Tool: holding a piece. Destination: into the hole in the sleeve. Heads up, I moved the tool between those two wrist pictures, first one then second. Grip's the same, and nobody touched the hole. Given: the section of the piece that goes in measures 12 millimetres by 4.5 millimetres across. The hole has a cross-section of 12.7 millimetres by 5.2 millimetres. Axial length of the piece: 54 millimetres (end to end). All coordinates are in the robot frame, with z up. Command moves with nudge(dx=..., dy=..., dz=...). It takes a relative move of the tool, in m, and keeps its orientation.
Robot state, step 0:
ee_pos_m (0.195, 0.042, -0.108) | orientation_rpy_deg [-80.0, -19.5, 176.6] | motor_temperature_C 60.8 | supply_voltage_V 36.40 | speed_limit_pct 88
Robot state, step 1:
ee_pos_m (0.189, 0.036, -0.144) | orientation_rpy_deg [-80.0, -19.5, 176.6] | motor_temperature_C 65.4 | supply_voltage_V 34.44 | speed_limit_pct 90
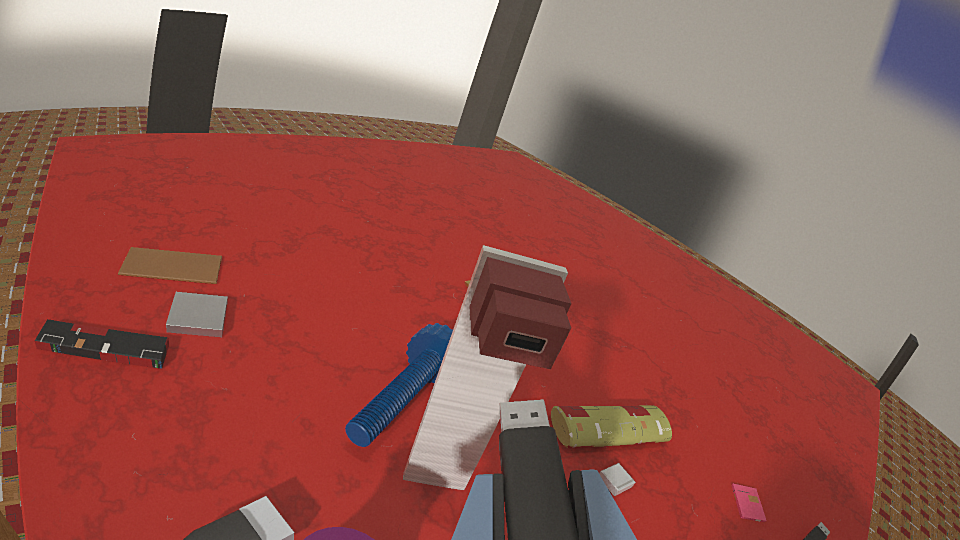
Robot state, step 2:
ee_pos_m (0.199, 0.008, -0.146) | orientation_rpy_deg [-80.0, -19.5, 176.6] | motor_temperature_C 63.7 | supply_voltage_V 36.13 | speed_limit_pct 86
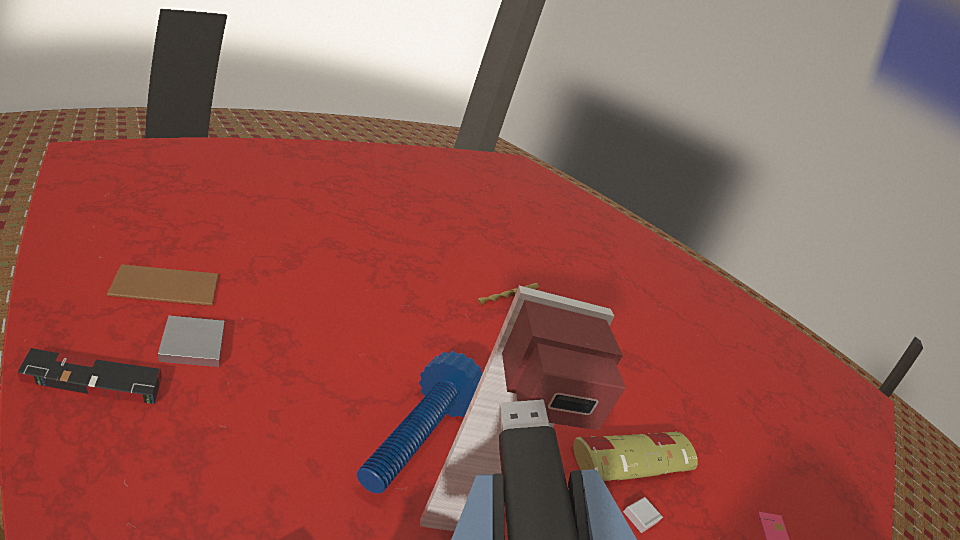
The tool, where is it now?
(0.199, 0.008, -0.146)
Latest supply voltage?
36.13 V
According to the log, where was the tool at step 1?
(0.189, 0.036, -0.144)
